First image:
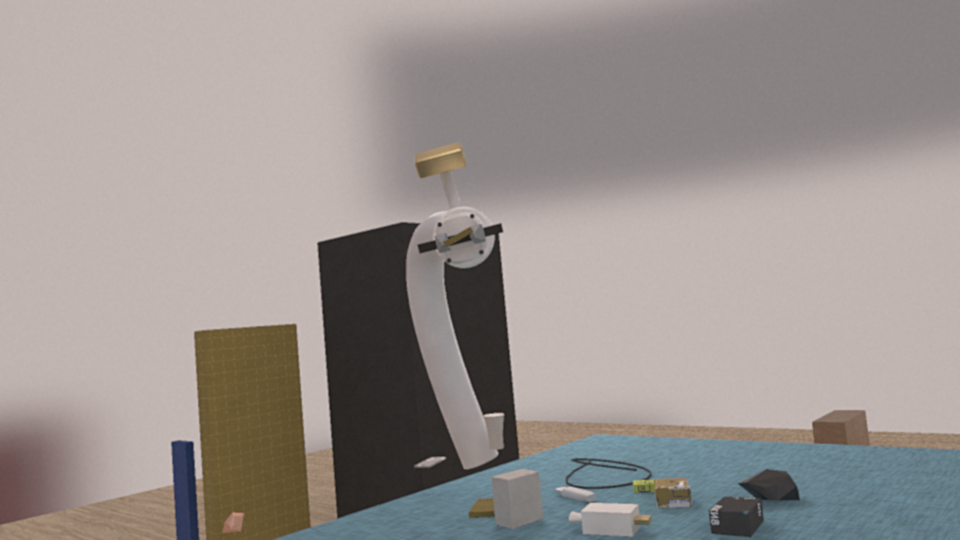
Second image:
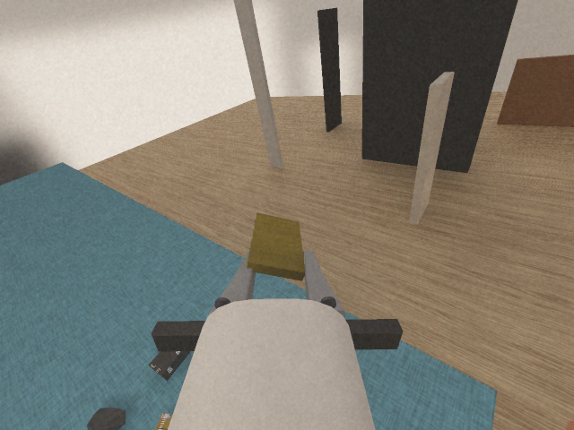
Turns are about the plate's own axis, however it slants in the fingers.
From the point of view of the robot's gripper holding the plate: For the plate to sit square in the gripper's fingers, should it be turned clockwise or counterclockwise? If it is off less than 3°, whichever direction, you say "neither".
counterclockwise

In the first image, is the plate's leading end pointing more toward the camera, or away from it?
toward
